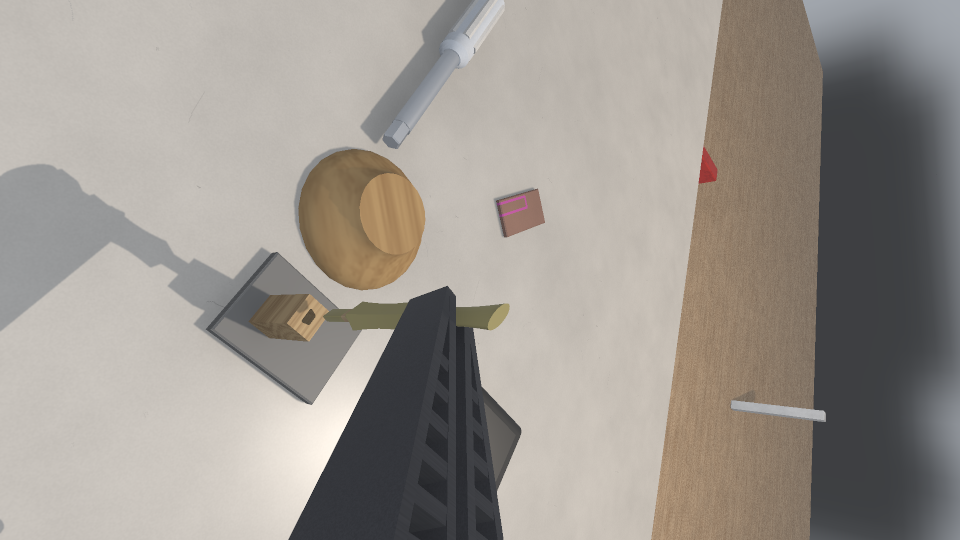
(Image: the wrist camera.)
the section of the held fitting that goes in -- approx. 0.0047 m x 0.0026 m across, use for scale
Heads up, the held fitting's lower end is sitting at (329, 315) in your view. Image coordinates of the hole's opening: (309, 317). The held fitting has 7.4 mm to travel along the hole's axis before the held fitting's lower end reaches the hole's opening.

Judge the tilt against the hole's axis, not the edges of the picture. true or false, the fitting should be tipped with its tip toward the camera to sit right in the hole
false
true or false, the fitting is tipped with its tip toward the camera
true
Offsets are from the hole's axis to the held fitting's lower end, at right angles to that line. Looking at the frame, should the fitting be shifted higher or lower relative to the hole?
Lower
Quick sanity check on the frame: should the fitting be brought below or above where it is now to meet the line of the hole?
Below
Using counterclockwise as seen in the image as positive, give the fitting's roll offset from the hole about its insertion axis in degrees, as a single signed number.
-22
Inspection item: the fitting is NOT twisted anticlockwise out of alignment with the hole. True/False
True
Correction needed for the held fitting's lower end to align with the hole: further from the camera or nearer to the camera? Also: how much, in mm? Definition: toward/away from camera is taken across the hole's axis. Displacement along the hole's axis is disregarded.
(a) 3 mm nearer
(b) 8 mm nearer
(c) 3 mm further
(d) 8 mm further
a
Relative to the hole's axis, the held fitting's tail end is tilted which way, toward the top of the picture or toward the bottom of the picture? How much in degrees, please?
Up, 1°
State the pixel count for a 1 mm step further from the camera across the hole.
2.8
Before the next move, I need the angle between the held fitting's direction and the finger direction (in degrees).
68°
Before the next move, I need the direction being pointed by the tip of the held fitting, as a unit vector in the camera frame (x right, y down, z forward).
[-0.81, 0.06, 0.58]
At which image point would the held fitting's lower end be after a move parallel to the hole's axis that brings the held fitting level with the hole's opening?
(317, 315)
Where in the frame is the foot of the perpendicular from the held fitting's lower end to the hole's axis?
(321, 318)
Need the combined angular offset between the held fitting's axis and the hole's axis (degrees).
7°
